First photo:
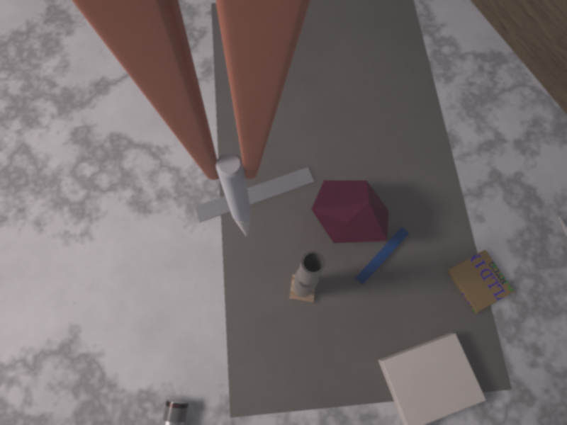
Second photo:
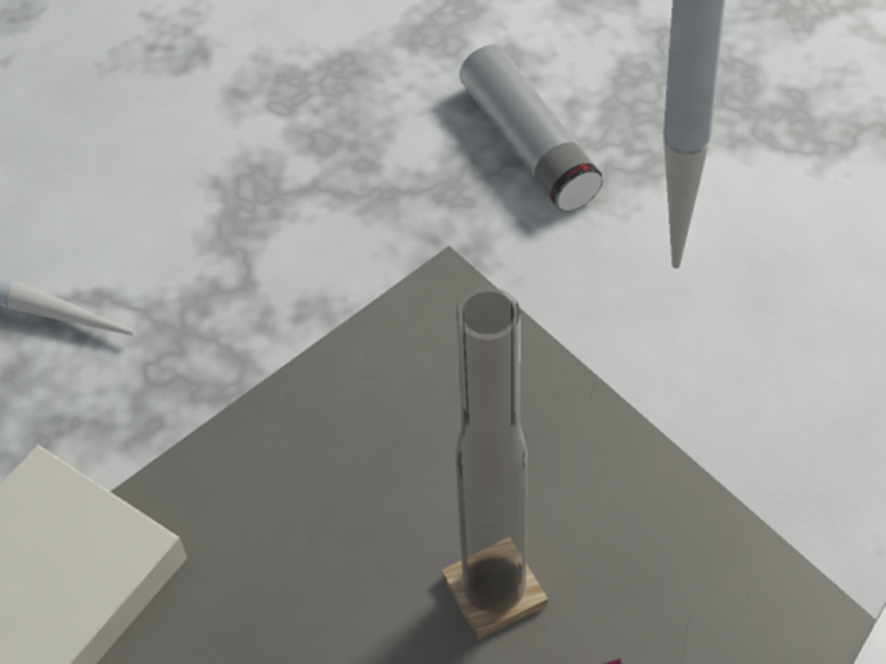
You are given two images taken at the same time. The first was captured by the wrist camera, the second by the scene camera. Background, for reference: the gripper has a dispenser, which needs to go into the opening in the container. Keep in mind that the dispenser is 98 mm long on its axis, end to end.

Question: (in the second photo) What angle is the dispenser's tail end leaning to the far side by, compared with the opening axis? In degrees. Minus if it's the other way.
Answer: -1.3
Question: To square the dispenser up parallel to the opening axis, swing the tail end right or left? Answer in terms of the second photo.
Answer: right
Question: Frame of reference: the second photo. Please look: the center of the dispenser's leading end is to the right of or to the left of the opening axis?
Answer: right
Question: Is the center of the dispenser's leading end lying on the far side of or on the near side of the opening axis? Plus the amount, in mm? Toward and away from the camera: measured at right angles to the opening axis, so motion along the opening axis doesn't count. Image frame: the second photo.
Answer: far side, 13.6 mm
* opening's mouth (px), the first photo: (313,262)
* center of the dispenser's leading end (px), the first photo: (246,234)
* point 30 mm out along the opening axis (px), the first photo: (317,252)
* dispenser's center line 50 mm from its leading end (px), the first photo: (240,208)
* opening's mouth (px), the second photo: (488,312)
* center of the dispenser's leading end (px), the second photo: (676,265)
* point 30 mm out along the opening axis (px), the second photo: (486,225)
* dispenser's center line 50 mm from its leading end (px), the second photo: (689,110)
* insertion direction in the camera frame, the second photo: [0.04, 0.56, 0.82]
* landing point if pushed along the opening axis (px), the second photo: (675,271)
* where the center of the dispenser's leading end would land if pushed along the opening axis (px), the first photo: (247,235)
